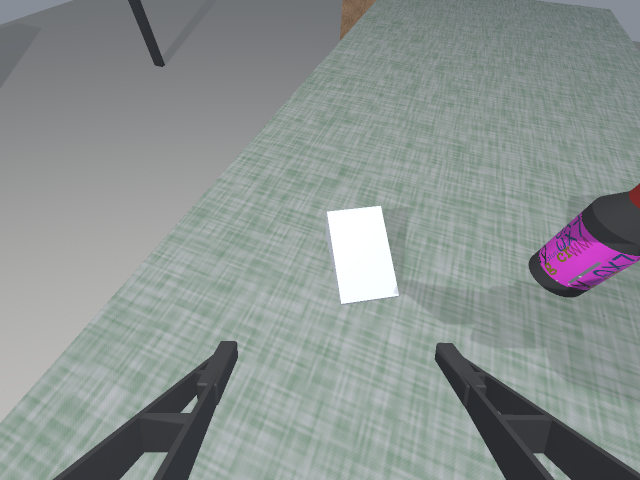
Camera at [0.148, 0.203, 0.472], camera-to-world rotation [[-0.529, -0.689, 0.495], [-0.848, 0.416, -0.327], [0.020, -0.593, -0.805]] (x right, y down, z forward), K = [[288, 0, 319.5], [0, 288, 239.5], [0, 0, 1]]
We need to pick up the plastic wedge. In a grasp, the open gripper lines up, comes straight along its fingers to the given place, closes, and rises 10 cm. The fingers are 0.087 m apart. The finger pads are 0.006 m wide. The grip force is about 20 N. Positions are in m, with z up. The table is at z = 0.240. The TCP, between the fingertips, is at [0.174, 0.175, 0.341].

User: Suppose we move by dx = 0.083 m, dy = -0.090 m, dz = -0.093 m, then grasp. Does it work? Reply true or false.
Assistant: true

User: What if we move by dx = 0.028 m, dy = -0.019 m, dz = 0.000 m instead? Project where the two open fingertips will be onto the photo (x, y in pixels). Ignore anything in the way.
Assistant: [252, 281] and [422, 283]

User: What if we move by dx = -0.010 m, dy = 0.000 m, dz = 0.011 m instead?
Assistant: [241, 363] and [463, 365]
